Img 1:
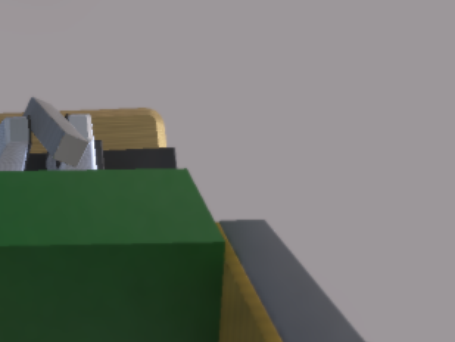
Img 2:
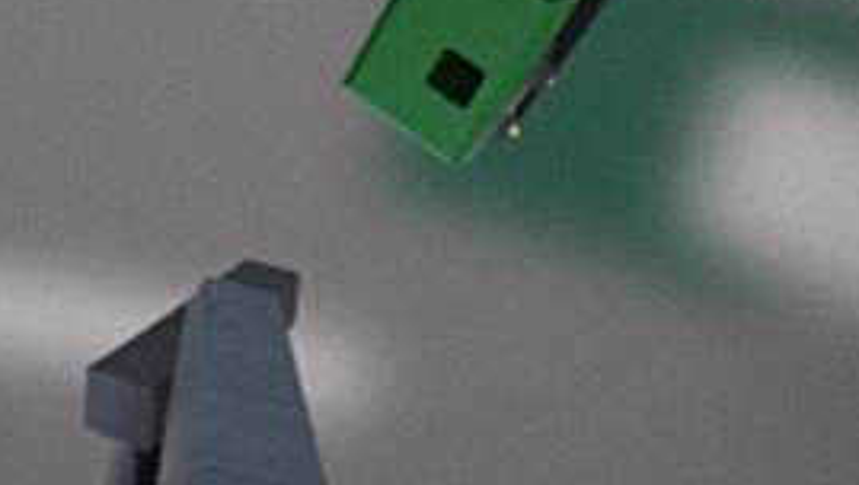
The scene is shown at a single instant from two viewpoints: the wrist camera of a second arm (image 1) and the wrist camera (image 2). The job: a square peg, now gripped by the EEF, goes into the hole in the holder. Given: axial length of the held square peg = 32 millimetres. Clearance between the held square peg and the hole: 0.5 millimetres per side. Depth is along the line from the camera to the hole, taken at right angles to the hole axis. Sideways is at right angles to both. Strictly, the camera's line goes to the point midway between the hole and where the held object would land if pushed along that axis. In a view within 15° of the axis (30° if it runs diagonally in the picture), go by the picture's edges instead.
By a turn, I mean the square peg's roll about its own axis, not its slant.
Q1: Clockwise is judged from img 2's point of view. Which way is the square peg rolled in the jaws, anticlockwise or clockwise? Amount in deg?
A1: 27 deg anticlockwise
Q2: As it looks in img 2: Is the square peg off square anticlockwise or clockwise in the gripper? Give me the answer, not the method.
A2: Anticlockwise
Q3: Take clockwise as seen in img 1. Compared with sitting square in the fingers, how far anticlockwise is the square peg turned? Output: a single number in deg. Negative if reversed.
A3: -27
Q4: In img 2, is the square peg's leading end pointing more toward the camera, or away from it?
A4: Away
